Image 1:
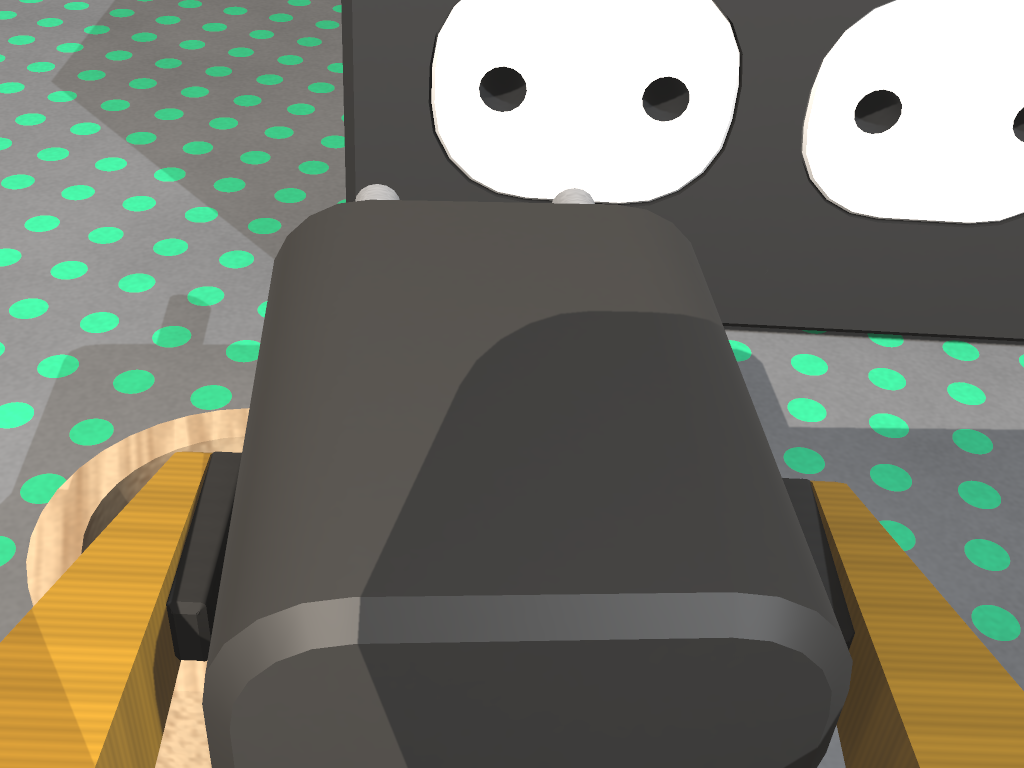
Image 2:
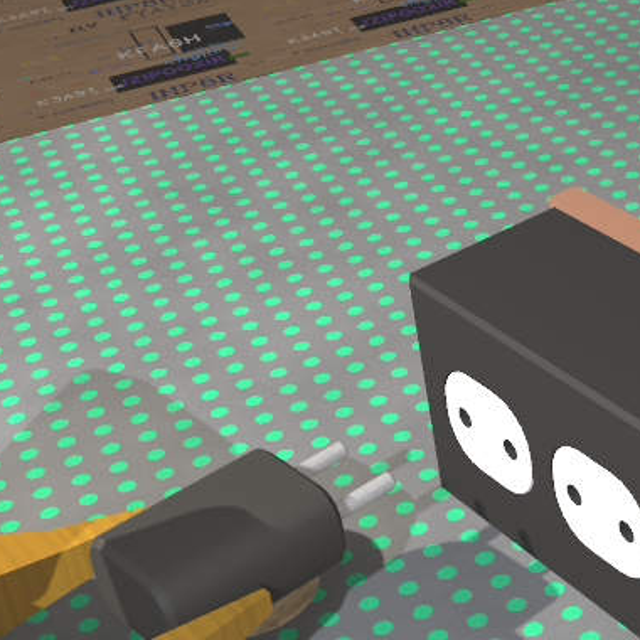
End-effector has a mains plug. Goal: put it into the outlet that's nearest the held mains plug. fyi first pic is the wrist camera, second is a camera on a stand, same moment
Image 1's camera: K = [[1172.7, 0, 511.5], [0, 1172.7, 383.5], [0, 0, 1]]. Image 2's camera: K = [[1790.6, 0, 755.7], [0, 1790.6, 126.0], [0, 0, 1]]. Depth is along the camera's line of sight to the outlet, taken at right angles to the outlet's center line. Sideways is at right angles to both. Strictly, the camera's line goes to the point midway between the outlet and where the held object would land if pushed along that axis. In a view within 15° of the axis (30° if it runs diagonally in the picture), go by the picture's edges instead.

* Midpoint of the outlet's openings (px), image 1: (584, 94)
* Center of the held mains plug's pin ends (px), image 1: (475, 203)
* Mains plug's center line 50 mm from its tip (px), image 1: (515, 580)
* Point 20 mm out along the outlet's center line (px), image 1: (594, 173)
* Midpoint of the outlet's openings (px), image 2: (487, 433)
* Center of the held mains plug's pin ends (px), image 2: (366, 464)
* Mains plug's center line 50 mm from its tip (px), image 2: (183, 571)
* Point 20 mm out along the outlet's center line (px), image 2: (418, 470)
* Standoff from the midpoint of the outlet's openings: 27 mm
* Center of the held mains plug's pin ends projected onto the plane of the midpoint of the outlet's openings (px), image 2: (459, 415)
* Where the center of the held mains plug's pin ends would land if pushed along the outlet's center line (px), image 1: (481, 92)
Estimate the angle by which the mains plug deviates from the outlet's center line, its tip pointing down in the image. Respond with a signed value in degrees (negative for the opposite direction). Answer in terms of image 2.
-2
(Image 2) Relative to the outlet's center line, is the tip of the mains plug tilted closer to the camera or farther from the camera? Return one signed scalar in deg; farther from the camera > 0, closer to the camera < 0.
3
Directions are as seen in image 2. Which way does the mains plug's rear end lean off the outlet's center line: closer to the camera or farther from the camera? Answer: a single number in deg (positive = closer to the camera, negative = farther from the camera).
3
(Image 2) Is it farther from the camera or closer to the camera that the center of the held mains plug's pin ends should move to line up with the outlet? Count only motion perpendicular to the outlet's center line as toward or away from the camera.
Closer
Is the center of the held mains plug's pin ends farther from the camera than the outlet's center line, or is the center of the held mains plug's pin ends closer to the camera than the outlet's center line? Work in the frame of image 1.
Closer
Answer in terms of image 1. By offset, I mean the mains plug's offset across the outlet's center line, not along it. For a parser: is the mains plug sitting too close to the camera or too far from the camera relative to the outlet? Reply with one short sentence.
It is too close to the camera.
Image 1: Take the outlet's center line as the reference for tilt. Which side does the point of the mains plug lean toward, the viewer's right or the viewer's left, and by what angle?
The viewer's left, 4°
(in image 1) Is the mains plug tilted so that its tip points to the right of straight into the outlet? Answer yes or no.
no
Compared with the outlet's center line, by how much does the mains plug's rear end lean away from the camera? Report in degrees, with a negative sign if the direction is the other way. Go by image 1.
0
